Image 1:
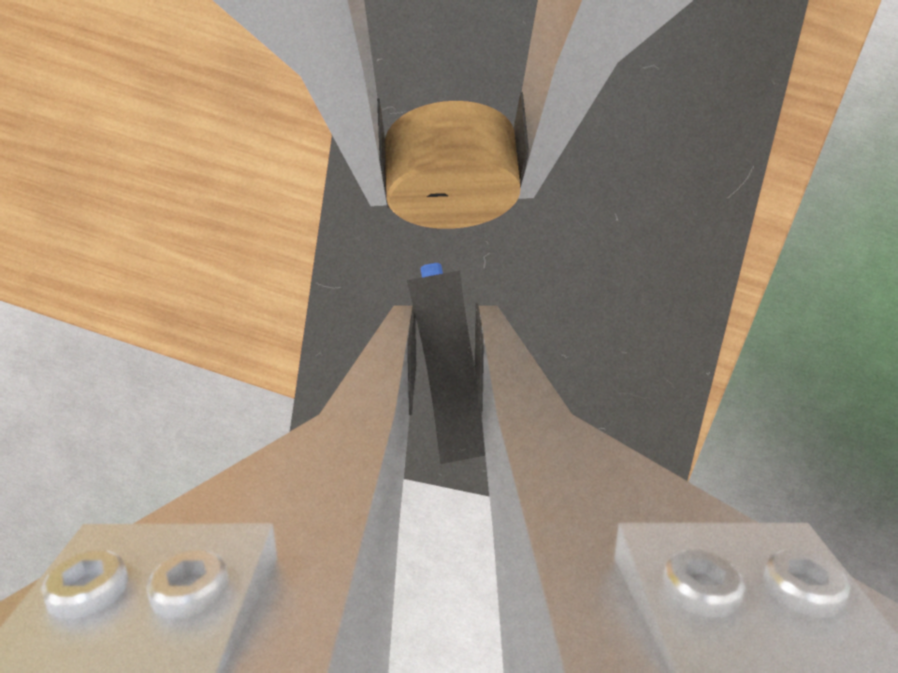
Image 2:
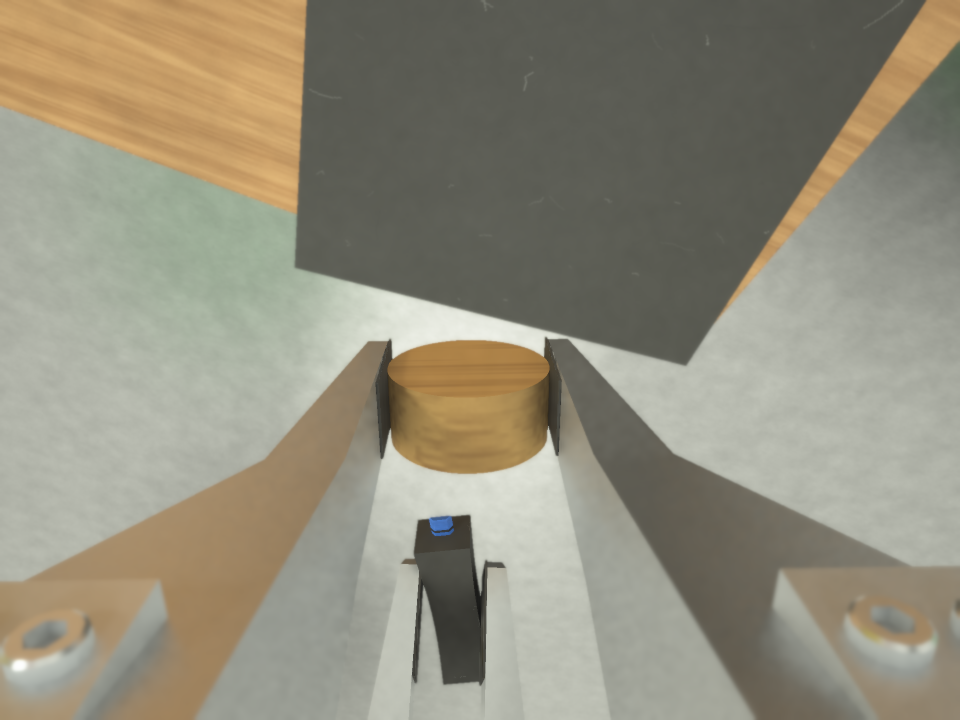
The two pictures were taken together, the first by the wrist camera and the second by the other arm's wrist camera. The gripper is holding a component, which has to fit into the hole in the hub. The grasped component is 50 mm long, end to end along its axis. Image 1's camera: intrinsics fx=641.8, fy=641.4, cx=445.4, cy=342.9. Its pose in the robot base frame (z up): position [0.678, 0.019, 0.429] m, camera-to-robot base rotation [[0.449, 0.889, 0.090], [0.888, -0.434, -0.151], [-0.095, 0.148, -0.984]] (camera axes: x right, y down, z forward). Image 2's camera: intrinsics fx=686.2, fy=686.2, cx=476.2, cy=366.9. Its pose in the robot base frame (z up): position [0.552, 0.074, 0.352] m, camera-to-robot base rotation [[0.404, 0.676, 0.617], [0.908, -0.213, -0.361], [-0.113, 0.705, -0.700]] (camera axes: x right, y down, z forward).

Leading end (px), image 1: (430,264)
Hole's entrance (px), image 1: (437,195)
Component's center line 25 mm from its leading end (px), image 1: (448,359)
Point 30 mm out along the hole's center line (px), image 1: (444,301)
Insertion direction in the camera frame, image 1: [-0.06, -0.96, 0.28]
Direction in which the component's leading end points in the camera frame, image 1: [-0.18, -0.97, 0.18]
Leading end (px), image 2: (439,518)
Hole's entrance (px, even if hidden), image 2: (450,443)
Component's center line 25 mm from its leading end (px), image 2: (455,595)
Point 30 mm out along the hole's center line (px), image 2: (453,553)
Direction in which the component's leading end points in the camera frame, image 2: [-0.13, -0.89, -0.45]
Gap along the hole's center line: 19.9 mm
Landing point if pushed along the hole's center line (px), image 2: (437,443)
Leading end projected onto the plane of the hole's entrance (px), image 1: (426,195)

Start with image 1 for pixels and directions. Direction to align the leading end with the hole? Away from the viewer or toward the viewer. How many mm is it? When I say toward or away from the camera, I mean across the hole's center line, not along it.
Away, 0.2 mm

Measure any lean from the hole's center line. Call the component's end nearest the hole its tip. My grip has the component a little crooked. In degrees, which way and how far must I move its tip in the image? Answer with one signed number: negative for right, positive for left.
-7°

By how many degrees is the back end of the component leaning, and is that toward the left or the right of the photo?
7°, toward the right.

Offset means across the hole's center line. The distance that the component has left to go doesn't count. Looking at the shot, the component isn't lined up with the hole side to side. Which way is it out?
Left

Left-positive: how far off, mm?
3.0 mm

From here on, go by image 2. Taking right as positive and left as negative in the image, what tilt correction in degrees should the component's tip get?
7°
